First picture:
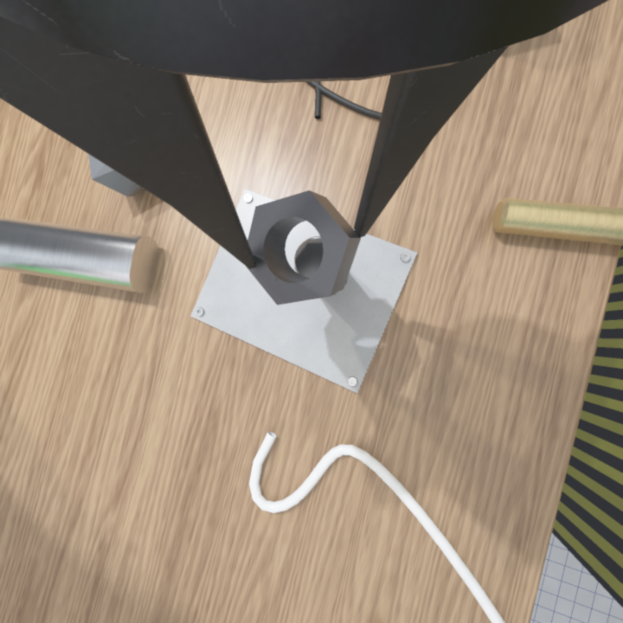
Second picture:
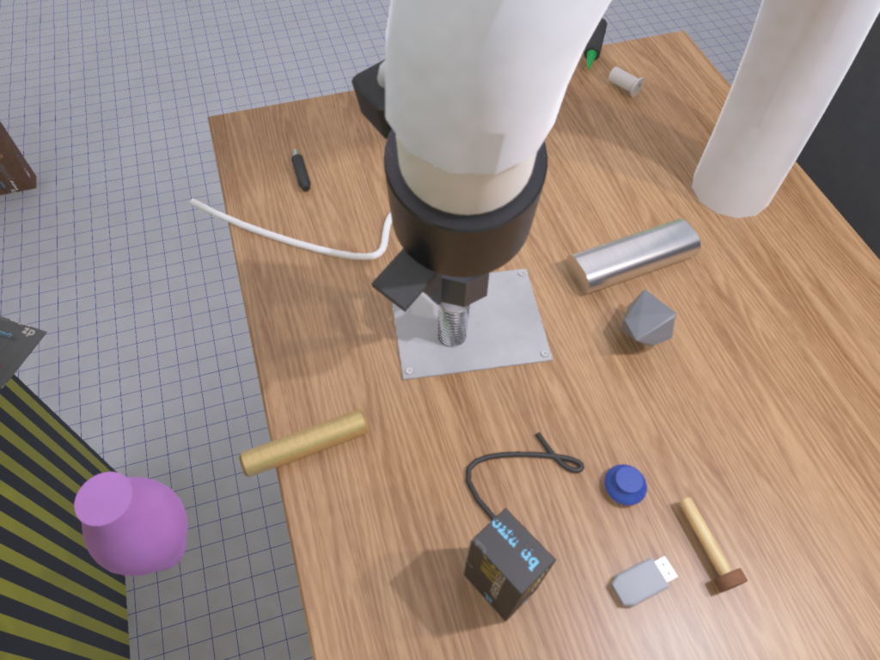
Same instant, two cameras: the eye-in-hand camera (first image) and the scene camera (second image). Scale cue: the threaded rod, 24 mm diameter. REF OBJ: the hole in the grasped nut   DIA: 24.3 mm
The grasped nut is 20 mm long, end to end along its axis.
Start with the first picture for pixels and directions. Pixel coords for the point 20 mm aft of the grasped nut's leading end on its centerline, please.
[292, 250]
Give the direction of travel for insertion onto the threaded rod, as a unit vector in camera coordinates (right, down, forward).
[0.16, 0.07, 0.99]
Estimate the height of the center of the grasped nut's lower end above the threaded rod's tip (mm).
13.8 mm
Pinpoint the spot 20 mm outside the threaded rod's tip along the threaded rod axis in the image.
[310, 248]
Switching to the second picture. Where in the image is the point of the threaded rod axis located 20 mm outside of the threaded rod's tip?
[455, 283]
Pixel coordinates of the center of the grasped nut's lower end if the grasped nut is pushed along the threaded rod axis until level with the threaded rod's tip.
[456, 300]
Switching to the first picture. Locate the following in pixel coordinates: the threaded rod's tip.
[317, 259]
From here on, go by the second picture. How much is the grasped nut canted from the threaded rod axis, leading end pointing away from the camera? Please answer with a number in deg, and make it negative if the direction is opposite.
-19
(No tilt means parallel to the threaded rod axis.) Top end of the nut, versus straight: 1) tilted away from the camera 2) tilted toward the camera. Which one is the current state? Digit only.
1
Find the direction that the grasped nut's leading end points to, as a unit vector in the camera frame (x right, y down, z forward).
[-0.05, 0.78, 0.62]
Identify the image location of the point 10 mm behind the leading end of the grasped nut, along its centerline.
[458, 278]
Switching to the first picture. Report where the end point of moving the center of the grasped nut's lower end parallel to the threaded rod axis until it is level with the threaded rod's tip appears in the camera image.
[315, 256]
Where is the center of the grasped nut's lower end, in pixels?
[310, 249]
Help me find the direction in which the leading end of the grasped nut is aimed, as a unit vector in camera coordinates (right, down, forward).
[0.34, -0.20, 0.92]
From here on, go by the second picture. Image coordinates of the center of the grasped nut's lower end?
[457, 289]
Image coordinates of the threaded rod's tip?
[454, 299]
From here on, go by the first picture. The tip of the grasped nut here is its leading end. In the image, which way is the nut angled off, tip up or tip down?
Tip up
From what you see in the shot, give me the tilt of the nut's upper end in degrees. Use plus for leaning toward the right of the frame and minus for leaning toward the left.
-11°
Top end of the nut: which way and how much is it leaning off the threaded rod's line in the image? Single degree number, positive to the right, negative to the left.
-11°
